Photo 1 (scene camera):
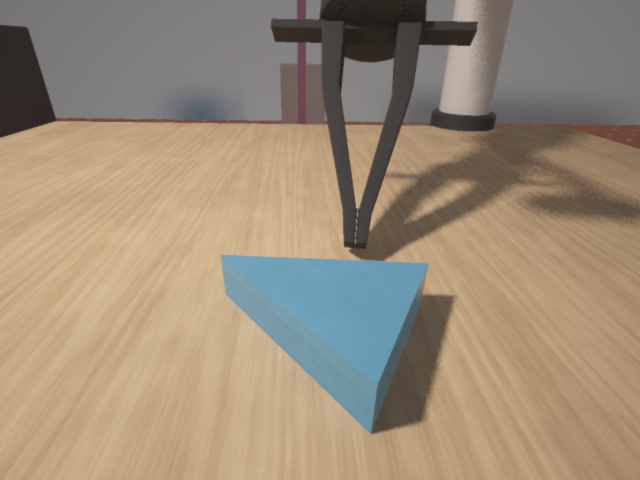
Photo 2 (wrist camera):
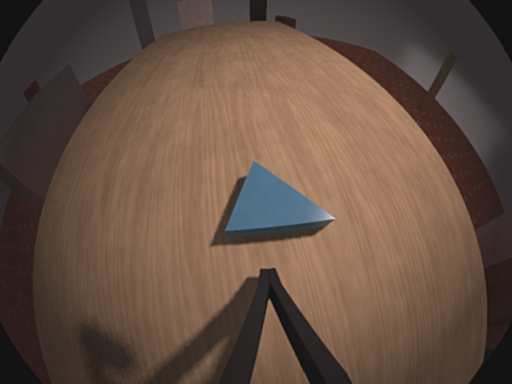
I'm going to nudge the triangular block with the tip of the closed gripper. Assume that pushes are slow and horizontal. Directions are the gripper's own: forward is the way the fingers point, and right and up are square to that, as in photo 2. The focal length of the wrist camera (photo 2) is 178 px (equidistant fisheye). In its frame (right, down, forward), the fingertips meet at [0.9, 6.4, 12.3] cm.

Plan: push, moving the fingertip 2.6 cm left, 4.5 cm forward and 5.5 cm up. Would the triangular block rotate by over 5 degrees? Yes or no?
Yes

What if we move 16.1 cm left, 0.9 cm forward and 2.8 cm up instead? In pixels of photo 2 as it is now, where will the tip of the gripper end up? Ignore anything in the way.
[99, 230]

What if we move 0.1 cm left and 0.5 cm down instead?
[266, 282]
